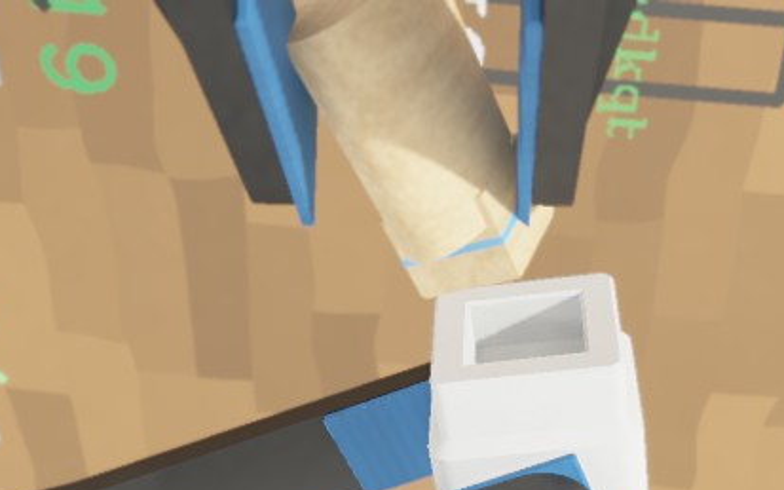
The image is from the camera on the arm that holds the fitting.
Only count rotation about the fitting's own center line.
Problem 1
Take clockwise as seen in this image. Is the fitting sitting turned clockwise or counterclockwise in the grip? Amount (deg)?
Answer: 20 degrees clockwise
